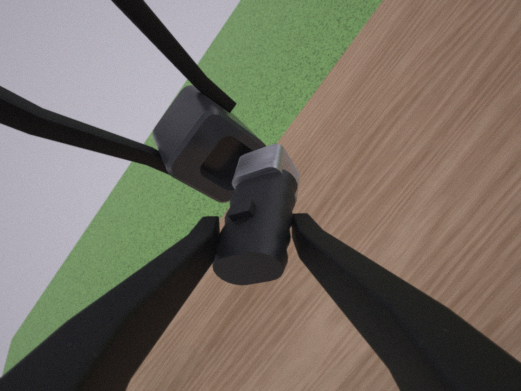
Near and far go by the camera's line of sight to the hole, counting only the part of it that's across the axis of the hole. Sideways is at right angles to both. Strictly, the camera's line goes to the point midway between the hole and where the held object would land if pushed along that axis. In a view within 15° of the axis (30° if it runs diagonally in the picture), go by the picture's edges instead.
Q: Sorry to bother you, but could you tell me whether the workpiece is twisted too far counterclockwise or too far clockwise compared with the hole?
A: Clockwise
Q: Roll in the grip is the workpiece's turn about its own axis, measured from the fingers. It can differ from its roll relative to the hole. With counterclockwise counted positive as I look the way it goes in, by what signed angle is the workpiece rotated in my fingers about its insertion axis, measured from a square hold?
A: 28°
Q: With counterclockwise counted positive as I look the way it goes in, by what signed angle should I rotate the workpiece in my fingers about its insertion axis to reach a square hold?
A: -28°
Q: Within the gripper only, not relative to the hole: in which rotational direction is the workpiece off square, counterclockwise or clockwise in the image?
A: Counterclockwise
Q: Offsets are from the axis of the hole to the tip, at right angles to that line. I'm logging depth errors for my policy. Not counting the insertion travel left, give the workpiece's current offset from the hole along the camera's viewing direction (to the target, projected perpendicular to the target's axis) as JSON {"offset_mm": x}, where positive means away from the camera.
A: {"offset_mm": -3}
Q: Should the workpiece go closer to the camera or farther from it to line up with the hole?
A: Farther
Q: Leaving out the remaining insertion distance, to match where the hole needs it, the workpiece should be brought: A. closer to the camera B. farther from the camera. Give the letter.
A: B
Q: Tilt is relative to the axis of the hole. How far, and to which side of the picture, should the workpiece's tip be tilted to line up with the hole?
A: 33° to the left
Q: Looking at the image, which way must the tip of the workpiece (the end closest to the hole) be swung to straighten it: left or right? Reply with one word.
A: left
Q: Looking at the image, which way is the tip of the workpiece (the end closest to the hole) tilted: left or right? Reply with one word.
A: right
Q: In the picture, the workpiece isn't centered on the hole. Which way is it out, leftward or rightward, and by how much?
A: Rightward, 16 mm
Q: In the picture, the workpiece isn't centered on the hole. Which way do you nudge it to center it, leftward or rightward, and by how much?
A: Leftward, 16 mm
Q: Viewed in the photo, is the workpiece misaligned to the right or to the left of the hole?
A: Right
